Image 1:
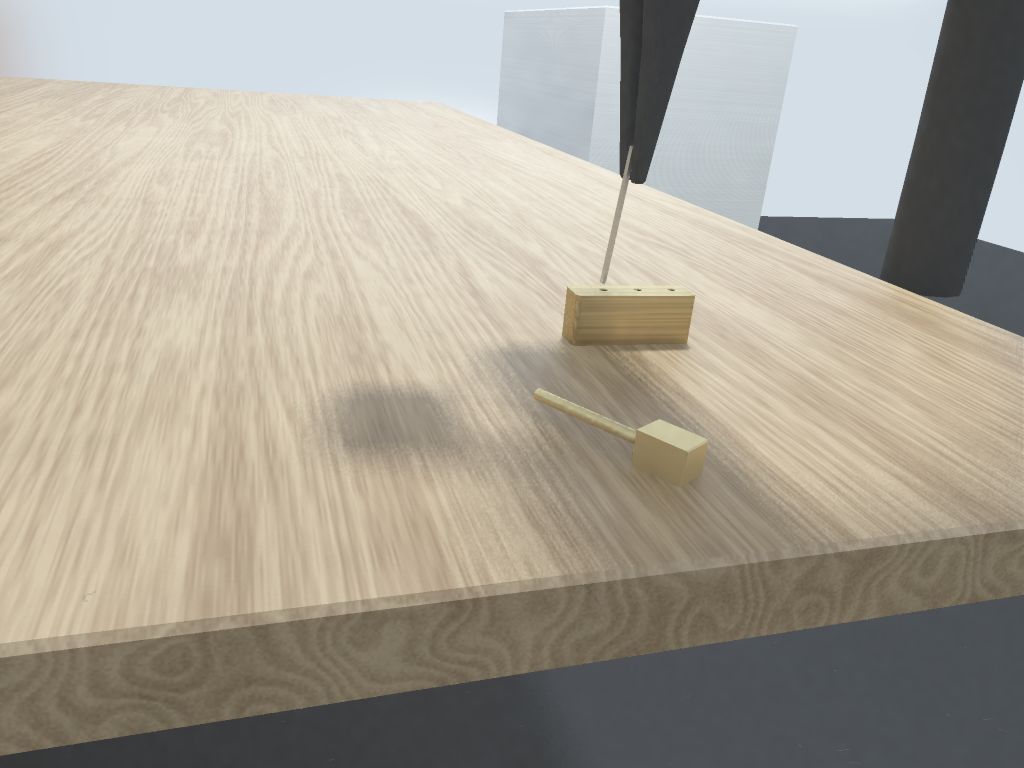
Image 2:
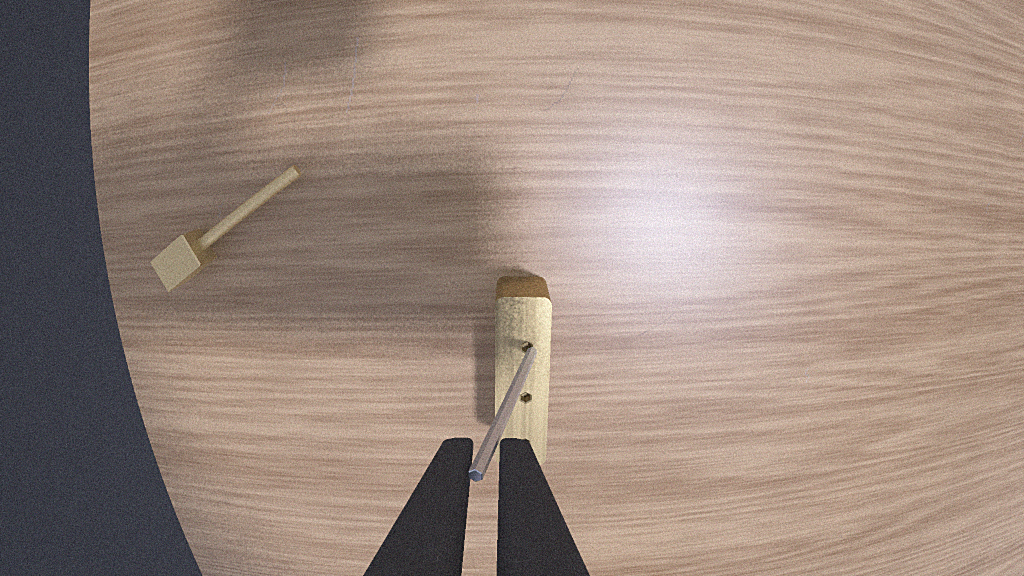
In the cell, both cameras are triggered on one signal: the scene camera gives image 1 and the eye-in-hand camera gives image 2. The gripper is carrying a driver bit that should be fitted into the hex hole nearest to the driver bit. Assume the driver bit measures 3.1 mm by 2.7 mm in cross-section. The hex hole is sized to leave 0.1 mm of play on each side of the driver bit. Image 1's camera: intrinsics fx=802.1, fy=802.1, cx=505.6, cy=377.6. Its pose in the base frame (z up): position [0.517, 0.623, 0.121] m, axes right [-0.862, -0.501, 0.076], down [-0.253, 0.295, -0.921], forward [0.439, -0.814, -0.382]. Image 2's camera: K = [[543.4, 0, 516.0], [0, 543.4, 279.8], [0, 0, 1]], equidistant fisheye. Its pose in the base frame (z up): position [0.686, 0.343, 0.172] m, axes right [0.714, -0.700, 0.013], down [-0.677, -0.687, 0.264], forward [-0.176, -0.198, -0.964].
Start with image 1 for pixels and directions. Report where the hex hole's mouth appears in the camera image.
(603, 289)

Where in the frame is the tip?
(602, 282)

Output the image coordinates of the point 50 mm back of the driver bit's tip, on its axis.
(626, 175)

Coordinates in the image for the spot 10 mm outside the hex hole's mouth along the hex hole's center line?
(606, 268)

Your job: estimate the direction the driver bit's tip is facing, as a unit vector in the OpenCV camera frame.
[-0.13, 0.82, 0.56]

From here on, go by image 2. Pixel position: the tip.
(532, 351)

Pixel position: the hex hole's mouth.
(526, 347)

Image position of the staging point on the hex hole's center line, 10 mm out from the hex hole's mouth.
(527, 361)

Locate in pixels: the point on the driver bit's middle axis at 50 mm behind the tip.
(491, 441)

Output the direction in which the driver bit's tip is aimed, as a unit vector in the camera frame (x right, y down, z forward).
[0.20, -0.26, 0.95]

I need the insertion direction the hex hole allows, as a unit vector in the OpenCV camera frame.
[-0.01, -0.26, 0.96]

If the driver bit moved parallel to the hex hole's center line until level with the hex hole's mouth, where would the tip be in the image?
(532, 347)

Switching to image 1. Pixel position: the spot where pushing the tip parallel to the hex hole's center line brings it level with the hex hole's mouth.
(601, 288)

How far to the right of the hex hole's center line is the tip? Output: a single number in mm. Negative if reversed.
-0.7

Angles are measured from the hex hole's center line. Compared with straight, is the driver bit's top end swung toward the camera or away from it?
The top end is swung toward the camera.

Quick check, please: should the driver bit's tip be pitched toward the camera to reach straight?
Yes

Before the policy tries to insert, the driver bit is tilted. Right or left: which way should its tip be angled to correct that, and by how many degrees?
Right, 5 degrees

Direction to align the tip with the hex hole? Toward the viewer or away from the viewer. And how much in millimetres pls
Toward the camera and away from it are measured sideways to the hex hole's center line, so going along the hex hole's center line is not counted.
toward, 1.4 mm
